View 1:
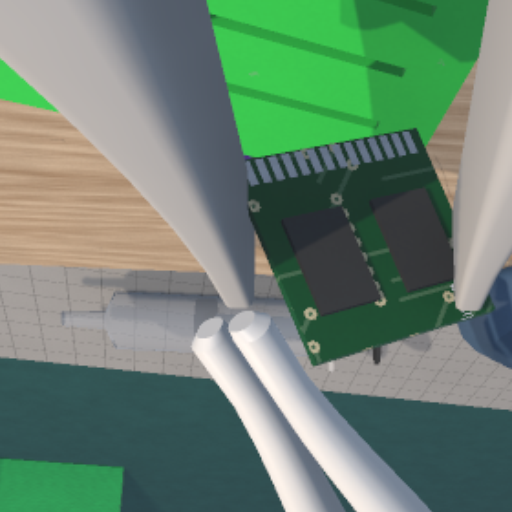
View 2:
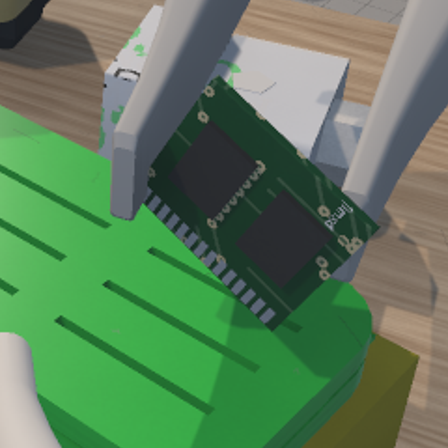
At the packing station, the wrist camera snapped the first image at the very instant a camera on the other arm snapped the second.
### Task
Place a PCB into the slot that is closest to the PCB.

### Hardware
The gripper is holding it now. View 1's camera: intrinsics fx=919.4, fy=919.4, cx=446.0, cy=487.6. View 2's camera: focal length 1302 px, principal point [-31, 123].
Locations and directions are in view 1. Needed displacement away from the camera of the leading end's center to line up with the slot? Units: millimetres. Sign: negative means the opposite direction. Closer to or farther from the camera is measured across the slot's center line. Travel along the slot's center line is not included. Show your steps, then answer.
View 1: leading end at [326, 146], slot at [308, 46]
View 2: leading end at [202, 258], slot at [178, 324]
Let g be the gap along the axis, d the offset away from view 1's camera, and s the offset to the right in view 1
s ≈ 3.0 mm
In view 1 it looks 13.0 mm out along the axis: 0.73 g + 0.69 d - 0.01 s = 13.0
In view 2 it looks 10.6 mm out along the axis: 0.75 g - 0.63 d - 0.18 s = 10.6
Solving: g = 16.3 mm, d = 1.7 mm
Final answer: -1.7
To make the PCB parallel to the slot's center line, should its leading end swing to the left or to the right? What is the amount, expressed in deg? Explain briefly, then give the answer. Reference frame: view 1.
Leading end at [326, 146]
30 mm back along its center line: [407, 333]
If it were straight, that would be at [323, 331]
The difference has a component of 85.7 px to the right
At about 7.17 px/mm, that's 85.7 / 7.17 = 12.0 mm
Its rear end leans asin(12.0 / 30) = 24° that way, so its leading end points to the left
Final answer: 24° right
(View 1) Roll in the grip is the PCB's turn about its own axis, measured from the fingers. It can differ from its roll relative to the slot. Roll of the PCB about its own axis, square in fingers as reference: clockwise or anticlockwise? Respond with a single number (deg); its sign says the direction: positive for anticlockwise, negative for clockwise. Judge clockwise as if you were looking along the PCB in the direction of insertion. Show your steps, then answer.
Across its leading end, its midline runs from [229, 164] to [414, 130]
Square in the fingers, that would run from [229, 182] to [421, 111]
So it's rolled about 20° clockwise
Final answer: -20
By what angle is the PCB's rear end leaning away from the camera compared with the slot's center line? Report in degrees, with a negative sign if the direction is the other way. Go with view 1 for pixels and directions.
11
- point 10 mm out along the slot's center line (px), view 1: [306, 101]
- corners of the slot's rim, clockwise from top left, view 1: [204, 11], [406, 68], [402, 77], [202, 22]
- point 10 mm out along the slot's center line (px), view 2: [184, 277]
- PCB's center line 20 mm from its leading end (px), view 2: [260, 191]
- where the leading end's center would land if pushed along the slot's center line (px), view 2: [191, 336]
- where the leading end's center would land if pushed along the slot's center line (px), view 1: [327, 56]
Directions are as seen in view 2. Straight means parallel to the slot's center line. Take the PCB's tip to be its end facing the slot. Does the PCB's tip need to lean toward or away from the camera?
It needs to lean toward the camera.
